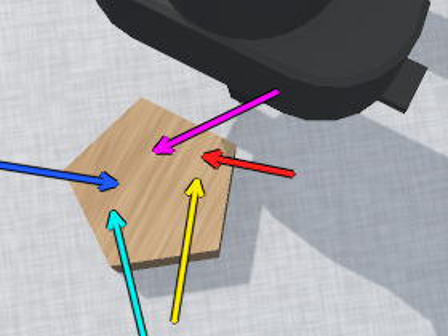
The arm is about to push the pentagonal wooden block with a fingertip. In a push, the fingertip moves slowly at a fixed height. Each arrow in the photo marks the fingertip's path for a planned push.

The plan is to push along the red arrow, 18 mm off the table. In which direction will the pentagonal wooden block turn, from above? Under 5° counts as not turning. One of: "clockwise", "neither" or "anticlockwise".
anticlockwise
